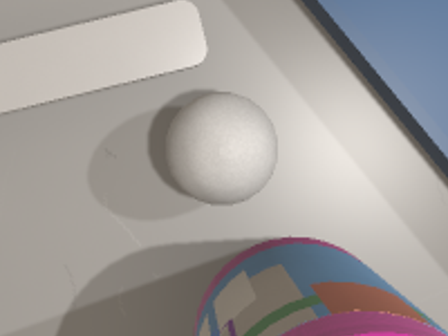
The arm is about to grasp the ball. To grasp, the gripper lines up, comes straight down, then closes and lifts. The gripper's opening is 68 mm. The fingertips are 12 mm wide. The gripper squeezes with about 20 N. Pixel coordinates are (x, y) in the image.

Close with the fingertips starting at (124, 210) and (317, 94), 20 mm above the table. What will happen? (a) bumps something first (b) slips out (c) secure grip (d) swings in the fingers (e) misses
c
